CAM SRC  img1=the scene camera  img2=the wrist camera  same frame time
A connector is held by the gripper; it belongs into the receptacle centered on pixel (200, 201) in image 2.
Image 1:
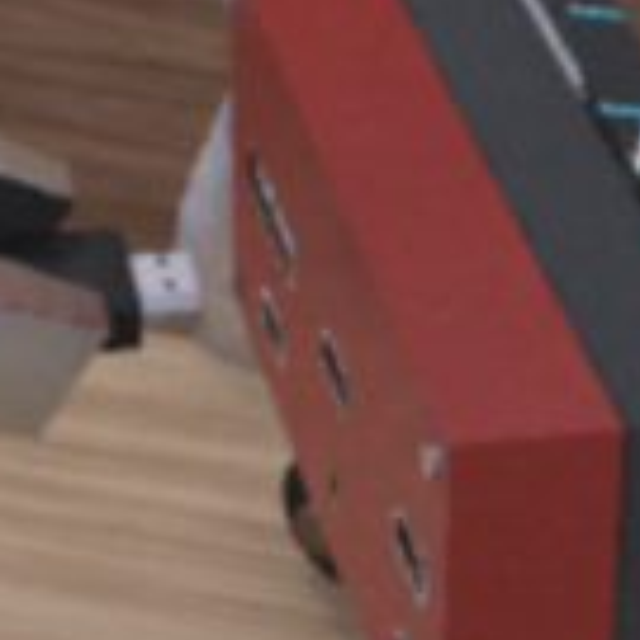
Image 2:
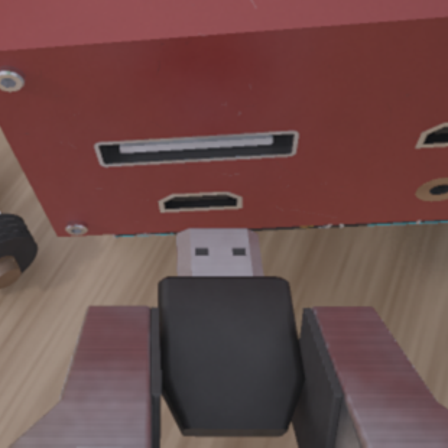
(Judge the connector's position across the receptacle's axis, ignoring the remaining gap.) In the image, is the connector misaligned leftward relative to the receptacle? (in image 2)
No

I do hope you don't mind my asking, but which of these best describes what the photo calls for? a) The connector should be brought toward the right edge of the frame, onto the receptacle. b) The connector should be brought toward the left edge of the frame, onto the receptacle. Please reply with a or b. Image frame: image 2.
b

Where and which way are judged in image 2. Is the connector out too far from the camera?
No

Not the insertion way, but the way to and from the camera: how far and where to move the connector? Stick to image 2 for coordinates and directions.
9.4 mm farther from the camera

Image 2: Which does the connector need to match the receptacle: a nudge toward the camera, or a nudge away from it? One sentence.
It needs a nudge away from the camera.

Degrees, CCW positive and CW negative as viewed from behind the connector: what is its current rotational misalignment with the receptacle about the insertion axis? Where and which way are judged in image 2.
-6.6°

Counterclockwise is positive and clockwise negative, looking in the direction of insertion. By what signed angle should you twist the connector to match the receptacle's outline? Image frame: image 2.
+6.6°

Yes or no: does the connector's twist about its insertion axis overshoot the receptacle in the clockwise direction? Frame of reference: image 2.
Yes
